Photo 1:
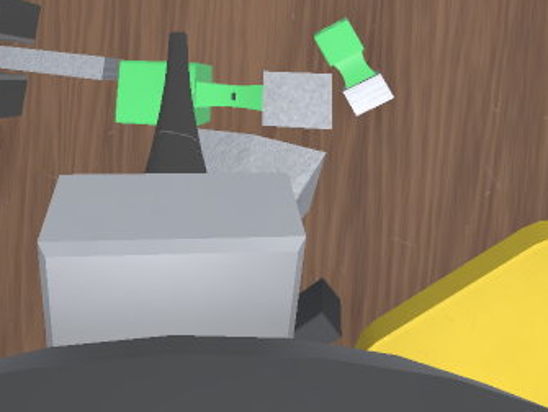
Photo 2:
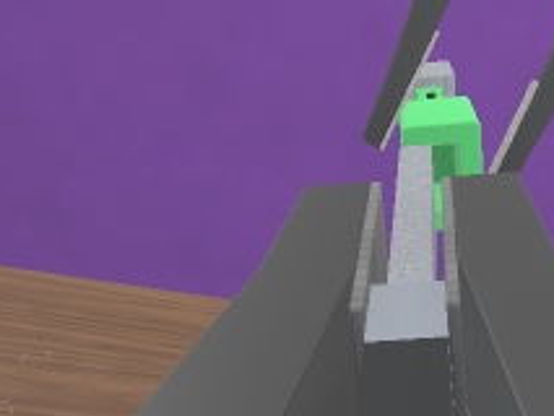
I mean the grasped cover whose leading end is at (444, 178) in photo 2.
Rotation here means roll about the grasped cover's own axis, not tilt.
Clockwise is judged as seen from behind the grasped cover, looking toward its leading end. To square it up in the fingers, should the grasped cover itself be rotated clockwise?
No

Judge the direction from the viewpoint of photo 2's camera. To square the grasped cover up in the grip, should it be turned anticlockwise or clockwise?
Clockwise

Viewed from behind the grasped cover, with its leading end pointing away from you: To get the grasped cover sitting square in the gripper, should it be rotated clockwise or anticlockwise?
Anticlockwise
